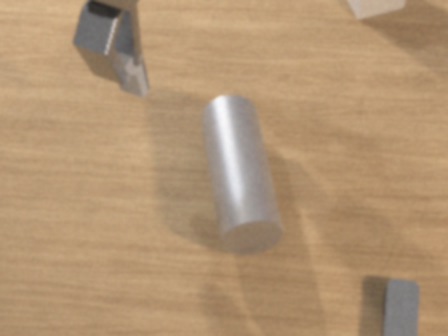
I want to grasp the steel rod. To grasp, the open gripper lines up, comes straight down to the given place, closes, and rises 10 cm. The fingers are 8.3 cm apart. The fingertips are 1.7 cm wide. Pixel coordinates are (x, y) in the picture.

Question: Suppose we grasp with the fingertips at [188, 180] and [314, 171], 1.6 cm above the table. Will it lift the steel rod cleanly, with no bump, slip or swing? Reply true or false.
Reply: true
